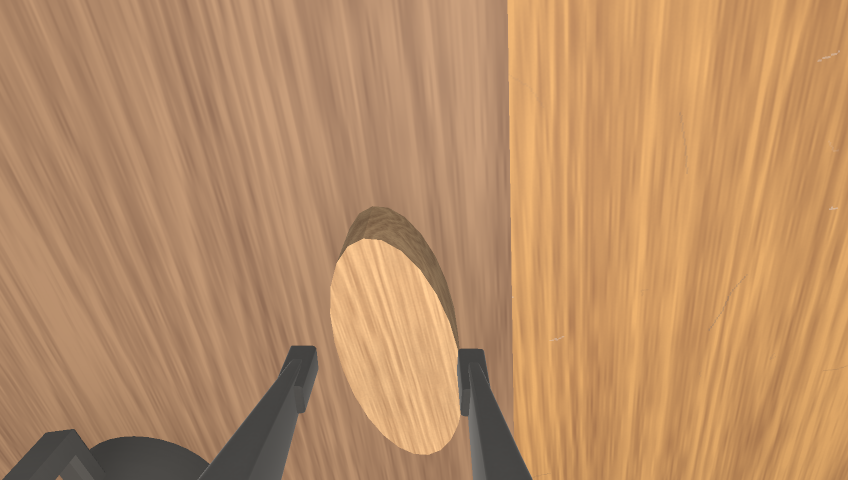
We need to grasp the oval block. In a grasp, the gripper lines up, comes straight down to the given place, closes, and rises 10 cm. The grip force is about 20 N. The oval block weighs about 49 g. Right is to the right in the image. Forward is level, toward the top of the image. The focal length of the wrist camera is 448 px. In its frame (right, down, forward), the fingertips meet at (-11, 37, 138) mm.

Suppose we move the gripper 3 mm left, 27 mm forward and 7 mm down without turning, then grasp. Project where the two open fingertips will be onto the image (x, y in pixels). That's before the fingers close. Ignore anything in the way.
(303, 268) and (448, 271)

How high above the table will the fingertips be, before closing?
33 mm

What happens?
The fingers miss it, and close on air.

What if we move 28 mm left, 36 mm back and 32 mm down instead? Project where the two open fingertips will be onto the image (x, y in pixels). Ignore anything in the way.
(274, 374) and (380, 376)

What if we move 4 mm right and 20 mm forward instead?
(325, 304) and (473, 307)

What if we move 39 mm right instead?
(445, 358) and (584, 360)

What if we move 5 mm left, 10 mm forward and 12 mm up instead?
(285, 358) and (441, 361)

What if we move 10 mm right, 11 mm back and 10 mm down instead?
(356, 362) and (483, 364)

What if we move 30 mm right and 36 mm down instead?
(418, 293) and (530, 295)
